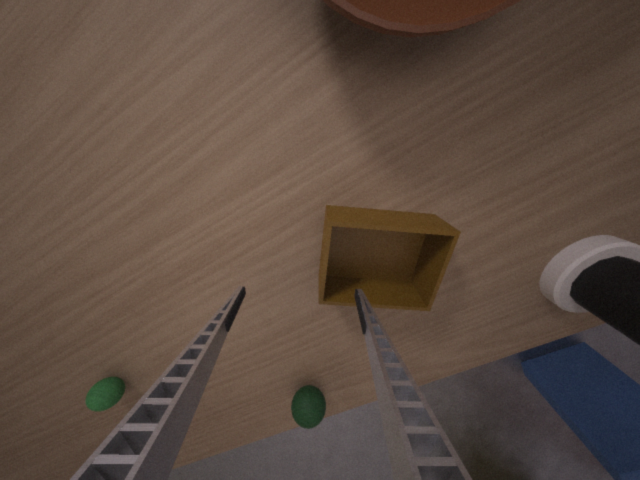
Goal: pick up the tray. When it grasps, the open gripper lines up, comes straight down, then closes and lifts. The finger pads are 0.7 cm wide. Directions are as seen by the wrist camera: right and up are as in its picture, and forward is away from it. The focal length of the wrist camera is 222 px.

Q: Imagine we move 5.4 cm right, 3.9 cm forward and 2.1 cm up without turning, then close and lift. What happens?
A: It's held firmly, and lifts cleanly.

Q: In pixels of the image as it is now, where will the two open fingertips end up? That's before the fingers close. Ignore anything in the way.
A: [317, 258] and [405, 260]

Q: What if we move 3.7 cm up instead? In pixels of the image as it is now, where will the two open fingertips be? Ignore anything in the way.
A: [245, 241] and [354, 244]

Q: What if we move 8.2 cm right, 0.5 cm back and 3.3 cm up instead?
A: [355, 246] and [465, 249]

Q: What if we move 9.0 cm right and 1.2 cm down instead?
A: [364, 306] and [471, 308]

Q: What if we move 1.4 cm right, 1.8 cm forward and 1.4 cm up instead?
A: [269, 268] and [367, 271]

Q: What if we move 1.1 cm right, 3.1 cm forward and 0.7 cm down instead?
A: [269, 290] and [361, 292]

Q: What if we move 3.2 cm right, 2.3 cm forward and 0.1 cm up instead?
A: [291, 282] and [387, 285]

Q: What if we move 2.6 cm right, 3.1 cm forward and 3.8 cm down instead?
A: [286, 324] and [378, 326]

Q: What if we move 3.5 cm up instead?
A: [245, 243] and [354, 246]
